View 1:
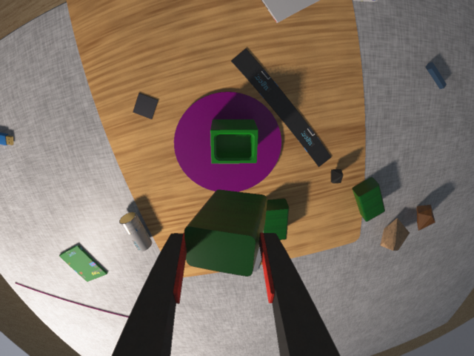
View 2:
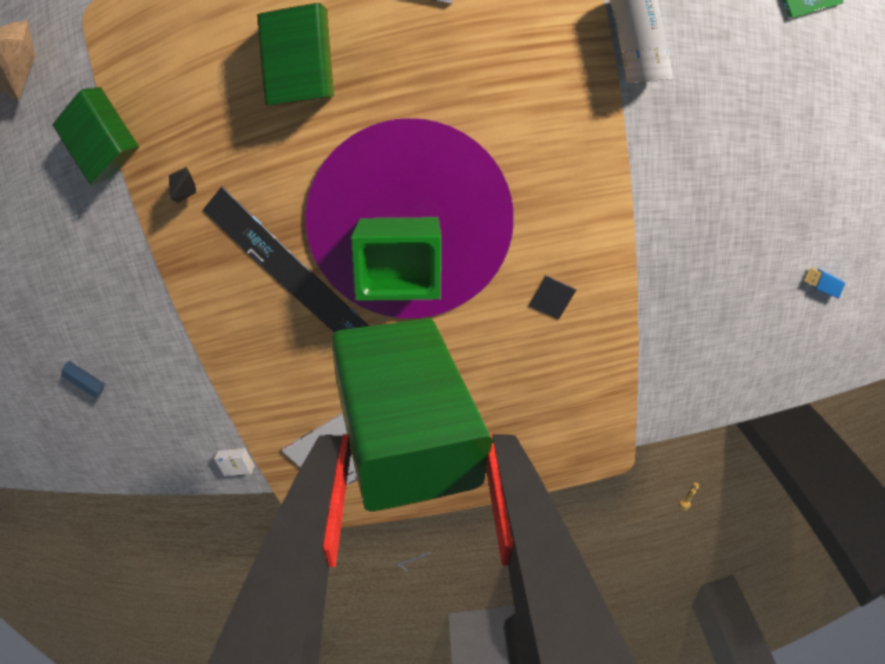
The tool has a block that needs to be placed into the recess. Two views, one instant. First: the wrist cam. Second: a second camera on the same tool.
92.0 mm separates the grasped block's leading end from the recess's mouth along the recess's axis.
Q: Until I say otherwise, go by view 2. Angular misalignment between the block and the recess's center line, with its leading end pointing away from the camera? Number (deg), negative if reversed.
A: -8
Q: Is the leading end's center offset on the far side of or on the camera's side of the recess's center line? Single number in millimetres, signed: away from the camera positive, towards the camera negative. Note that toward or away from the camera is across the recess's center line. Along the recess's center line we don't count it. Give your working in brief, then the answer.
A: View 2: leading end at (384, 353), recess at (396, 269)
View 1: leading end at (239, 209), recess at (234, 147)
Let g be the gap along the axis, d the offset away from view 2's camera, and s the offset to the right in view 2
s ≈ -1.0 mm
In view 2 it looks 27.1 mm out along the axis: 0.35 g + 0.94 d + 0.01 s = 27.1
In view 1 it looks 38.8 mm out along the axis: 0.36 g - 0.9 d - 0.23 s = 38.8
Solving: g = 92.8 mm, d = -5.7 mm
Answer: -5.7
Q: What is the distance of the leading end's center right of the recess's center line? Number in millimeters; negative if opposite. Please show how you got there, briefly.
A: Leading end at (384, 353), recess at (396, 269)
Gap along the axis ≈ 92.0 mm
Pushed straight in, it lands at (396, 258)
Its miss has a component of 2.0 px left
Scale that way ≈ 2.0 px/mm
Offset = 2.0 / 2.0 = 1.0 mm
Answer: -1.0
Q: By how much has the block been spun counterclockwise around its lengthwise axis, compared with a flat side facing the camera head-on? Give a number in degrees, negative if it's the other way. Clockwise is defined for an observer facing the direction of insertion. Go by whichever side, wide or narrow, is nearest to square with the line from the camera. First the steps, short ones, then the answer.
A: Across its leading end, its midline runs from (333, 361) to (434, 345)
Square to the camera, that would run from (335, 369) to (433, 337)
So it's rolled about 13° clockwise
Answer: -13
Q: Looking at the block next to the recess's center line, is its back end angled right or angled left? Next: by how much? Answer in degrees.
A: Right, 16°
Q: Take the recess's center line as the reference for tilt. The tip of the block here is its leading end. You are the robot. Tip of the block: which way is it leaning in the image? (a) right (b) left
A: b
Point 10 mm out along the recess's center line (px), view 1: (234, 151)
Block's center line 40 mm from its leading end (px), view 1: (223, 242)
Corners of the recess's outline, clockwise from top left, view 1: (215, 135), (252, 134), (251, 158), (216, 159)
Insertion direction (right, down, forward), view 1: [-0.05, -0.47, 0.88]
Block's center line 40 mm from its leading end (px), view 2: (417, 449)
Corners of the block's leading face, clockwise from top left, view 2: (330, 331), (435, 317), (432, 371), (336, 387)
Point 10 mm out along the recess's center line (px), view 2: (396, 276)
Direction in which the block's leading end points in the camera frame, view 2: [-0.30, -0.60, 0.74]
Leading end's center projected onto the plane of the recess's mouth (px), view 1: (234, 152)
